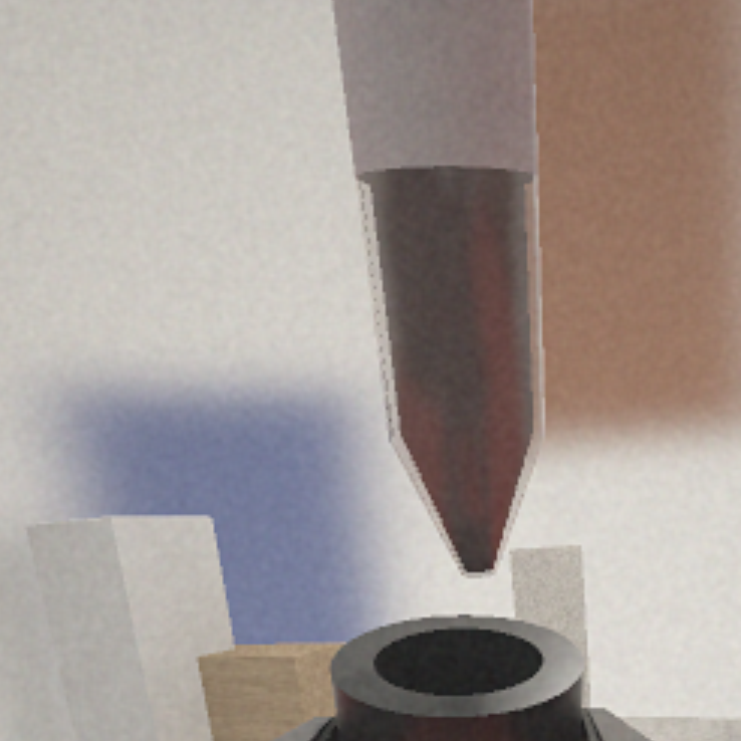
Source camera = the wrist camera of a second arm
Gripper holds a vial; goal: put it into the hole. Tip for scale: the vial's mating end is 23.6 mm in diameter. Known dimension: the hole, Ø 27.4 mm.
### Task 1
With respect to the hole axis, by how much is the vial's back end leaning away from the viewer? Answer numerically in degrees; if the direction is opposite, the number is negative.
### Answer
0
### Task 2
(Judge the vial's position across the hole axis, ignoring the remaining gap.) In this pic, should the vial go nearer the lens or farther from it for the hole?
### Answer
Nearer
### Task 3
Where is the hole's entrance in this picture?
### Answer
(459,658)
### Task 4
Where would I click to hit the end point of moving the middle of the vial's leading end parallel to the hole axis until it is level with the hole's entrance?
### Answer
(480,638)
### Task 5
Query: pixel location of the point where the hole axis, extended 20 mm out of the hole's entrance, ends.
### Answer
(454,536)
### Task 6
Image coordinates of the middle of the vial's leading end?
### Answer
(478,572)
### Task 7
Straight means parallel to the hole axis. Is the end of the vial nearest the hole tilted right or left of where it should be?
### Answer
right
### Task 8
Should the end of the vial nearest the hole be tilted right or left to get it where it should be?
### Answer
left
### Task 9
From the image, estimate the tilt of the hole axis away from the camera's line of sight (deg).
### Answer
67°
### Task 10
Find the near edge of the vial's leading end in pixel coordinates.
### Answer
(479,578)
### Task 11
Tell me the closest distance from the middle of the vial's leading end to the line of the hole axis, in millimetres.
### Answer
9.2 mm
